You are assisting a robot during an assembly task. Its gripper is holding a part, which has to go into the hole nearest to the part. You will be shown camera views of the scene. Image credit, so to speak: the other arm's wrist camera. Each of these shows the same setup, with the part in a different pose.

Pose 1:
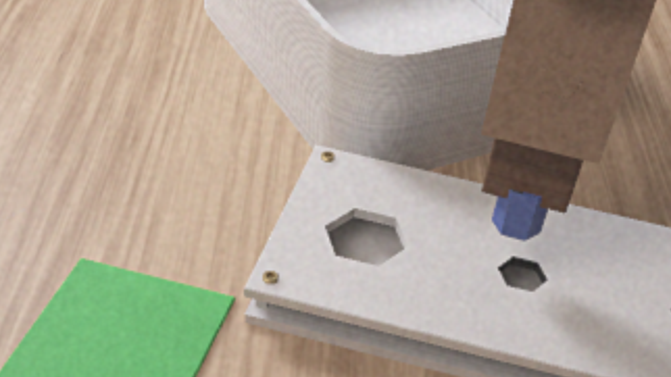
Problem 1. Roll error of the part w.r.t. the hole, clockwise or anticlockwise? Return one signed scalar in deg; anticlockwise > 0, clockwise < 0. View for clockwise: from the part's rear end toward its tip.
-2
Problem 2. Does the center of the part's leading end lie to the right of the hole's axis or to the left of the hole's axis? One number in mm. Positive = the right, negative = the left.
-6
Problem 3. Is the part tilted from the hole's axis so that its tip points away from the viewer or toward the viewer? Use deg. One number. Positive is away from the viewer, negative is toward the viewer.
-9
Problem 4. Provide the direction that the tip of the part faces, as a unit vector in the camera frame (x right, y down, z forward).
[-0.15, 0.75, 0.64]

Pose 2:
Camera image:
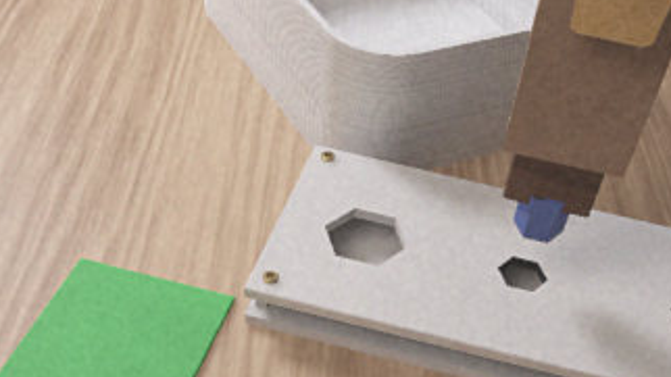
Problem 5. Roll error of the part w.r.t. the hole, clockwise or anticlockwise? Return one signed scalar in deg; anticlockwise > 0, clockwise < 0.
0
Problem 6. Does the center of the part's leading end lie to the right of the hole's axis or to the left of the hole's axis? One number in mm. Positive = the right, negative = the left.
0
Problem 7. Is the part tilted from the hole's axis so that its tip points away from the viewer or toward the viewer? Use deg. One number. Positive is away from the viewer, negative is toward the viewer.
0
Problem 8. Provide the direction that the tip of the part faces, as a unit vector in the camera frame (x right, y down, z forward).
[-0.11, 0.65, 0.75]

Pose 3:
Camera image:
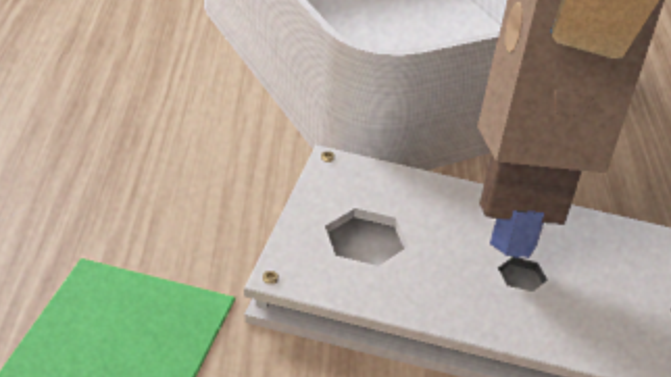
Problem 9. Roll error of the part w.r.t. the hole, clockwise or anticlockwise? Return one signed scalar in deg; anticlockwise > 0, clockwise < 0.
18
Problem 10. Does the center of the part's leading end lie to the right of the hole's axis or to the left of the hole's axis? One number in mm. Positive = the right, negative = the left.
-5
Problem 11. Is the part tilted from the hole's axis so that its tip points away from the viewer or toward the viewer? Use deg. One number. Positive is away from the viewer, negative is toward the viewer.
-14
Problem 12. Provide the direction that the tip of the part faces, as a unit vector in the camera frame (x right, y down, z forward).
[-0.16, 0.80, 0.57]

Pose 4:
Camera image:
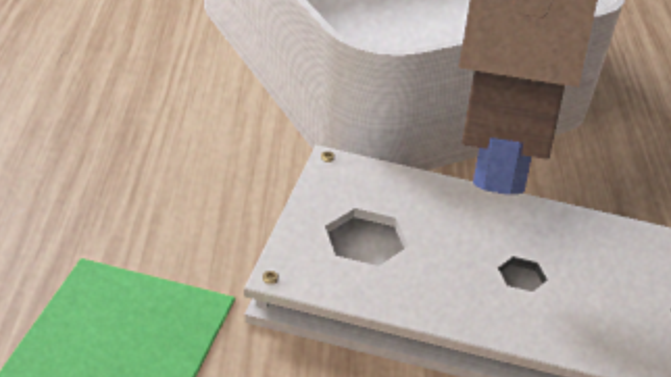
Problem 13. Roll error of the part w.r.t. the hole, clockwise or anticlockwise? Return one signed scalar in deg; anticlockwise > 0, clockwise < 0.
-2
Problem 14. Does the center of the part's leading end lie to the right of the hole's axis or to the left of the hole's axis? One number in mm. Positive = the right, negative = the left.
-13
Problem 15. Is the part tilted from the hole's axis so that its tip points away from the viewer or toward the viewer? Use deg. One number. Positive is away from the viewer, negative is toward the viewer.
-27
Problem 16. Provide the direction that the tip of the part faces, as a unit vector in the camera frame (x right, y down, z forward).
[-0.14, 0.92, 0.37]

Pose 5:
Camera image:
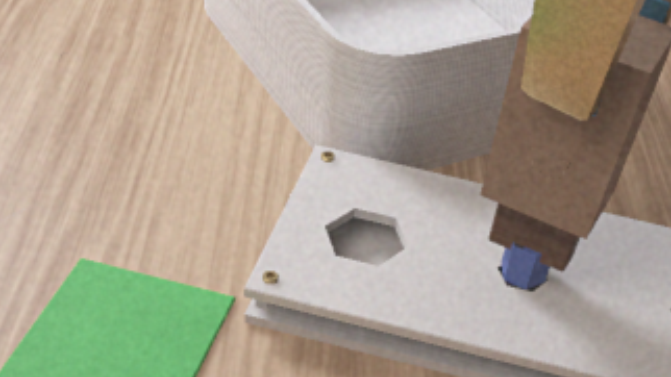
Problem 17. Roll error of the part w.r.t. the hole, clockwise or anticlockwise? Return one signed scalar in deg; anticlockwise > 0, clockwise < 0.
-15
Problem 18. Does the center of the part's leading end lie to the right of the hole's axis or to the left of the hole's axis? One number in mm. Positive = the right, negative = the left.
0
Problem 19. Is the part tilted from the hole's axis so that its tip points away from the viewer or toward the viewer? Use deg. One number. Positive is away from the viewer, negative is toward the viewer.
0
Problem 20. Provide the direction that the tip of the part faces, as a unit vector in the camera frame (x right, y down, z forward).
[-0.11, 0.65, 0.75]

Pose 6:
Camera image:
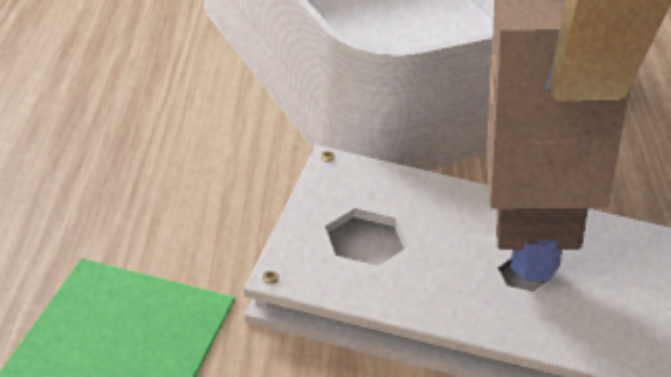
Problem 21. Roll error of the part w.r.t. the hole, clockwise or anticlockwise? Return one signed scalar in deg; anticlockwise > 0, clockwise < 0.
11
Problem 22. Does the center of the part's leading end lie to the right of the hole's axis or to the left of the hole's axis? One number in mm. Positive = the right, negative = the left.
3
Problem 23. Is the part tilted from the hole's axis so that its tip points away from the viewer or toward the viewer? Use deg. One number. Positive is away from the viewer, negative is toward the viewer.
-1
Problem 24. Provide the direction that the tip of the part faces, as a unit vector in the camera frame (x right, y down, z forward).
[0.04, 0.70, 0.71]

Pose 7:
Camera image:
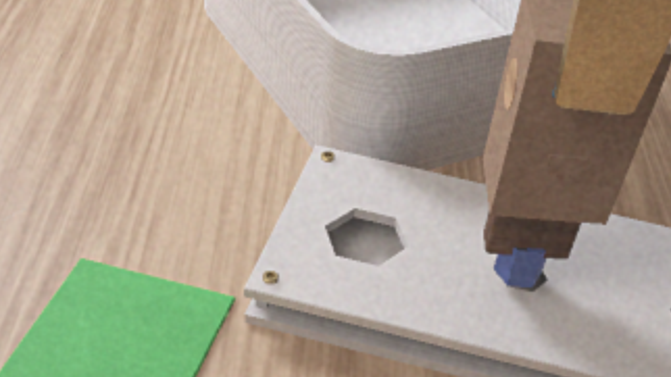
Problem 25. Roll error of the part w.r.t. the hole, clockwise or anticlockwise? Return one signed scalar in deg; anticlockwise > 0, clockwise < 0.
13
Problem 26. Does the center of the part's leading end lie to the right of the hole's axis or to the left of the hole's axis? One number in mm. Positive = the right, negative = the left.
-2
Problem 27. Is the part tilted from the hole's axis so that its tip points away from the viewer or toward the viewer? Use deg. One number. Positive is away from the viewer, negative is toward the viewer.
0
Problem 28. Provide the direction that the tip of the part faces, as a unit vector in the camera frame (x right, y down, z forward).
[-0.11, 0.65, 0.75]

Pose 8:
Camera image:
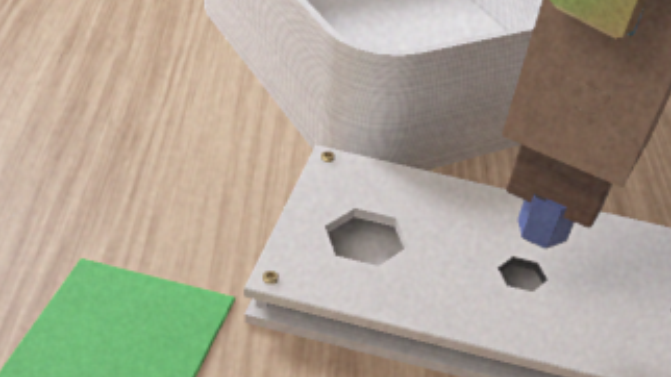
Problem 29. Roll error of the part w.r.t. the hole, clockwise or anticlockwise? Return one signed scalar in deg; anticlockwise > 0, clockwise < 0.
-15
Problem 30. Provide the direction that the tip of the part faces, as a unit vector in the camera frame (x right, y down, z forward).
[-0.14, 0.64, 0.75]
